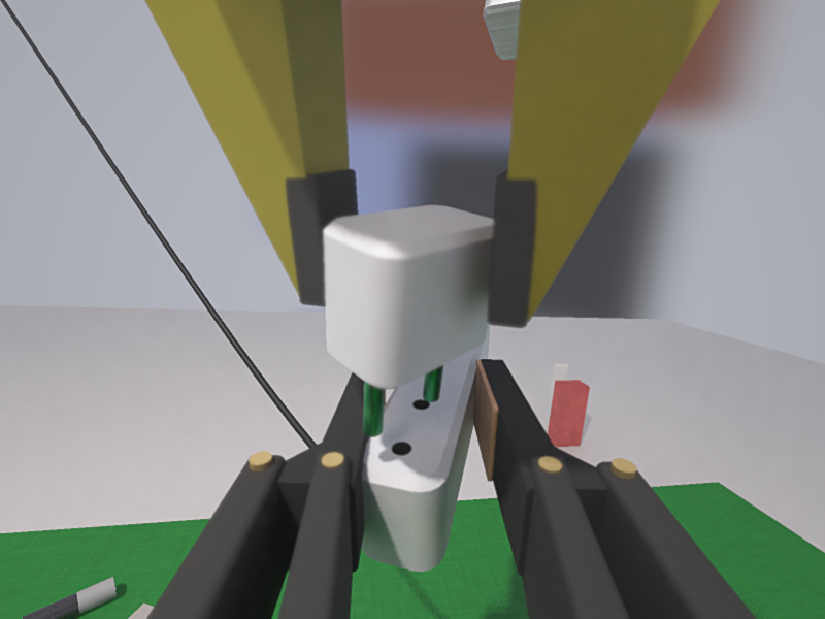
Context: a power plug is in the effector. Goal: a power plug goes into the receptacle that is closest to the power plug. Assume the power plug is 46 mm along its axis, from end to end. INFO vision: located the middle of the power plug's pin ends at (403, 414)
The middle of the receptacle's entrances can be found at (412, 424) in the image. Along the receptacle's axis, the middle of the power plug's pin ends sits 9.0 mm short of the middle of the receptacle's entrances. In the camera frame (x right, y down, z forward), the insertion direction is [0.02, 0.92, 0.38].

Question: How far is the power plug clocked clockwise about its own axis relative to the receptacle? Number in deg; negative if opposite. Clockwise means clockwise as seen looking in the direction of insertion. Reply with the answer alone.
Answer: +30
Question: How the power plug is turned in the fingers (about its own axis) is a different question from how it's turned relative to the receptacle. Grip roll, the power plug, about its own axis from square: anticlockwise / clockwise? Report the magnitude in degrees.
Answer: Clockwise, 29°
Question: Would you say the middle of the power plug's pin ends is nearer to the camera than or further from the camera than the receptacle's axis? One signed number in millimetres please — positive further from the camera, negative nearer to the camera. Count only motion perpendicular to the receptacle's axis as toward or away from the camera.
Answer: -7.5
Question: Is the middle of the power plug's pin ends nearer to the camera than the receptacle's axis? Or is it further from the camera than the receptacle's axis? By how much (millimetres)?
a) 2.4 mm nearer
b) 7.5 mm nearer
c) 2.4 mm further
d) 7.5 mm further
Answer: b
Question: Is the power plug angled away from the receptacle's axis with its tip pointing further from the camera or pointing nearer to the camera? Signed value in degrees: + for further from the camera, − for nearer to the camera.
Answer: +5
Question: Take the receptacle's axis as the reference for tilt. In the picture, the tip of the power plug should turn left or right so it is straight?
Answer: right
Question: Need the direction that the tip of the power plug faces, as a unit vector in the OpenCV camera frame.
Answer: [-0.07, 0.89, 0.46]
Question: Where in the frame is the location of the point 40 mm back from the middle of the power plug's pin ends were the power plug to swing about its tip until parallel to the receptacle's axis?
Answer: (399, 249)
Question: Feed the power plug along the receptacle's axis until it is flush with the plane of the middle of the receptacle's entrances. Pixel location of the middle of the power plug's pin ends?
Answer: (404, 443)
